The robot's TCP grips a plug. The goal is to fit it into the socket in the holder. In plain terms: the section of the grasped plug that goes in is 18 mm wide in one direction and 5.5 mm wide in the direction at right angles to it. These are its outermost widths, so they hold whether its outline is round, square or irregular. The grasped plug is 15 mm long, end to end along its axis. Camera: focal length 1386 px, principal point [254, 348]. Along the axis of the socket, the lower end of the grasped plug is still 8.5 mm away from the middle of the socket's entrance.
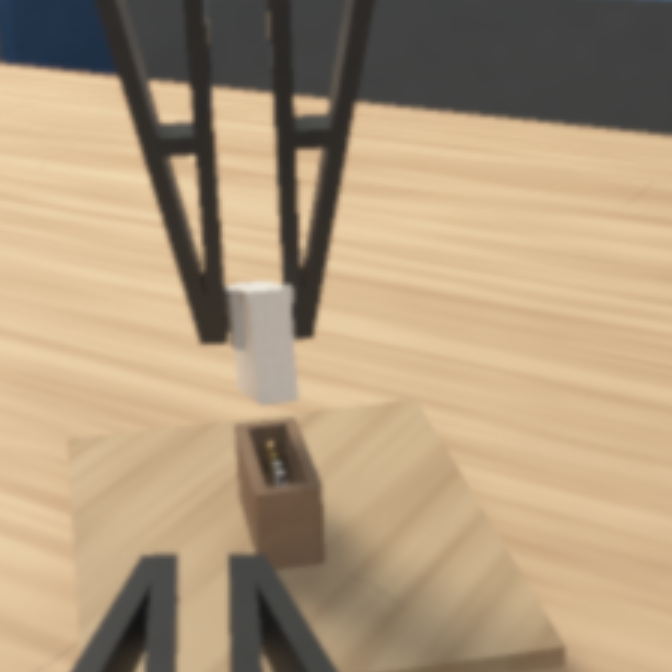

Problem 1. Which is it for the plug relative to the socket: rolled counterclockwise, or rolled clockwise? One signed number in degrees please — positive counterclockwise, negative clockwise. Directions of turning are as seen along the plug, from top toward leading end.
2
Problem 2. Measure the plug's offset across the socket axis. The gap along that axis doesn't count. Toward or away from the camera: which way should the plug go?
Toward the camera
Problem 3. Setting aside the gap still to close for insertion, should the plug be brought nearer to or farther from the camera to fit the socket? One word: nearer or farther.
nearer
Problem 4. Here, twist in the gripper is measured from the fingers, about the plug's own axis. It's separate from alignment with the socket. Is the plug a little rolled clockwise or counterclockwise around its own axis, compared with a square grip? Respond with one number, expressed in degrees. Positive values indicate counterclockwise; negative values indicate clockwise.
10
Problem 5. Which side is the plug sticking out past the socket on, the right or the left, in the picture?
left
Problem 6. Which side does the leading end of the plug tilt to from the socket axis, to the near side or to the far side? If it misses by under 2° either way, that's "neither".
Near side
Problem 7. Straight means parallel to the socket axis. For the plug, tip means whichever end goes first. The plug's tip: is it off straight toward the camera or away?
Toward, by 18°.
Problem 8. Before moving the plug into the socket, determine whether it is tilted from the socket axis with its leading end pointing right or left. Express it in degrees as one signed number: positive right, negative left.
2
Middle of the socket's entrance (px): [276, 454]
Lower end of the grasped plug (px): [267, 395]
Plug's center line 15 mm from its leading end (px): [257, 289]
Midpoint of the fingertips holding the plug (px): [256, 334]
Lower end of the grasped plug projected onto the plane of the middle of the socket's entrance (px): [270, 449]
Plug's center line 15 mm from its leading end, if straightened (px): [261, 296]
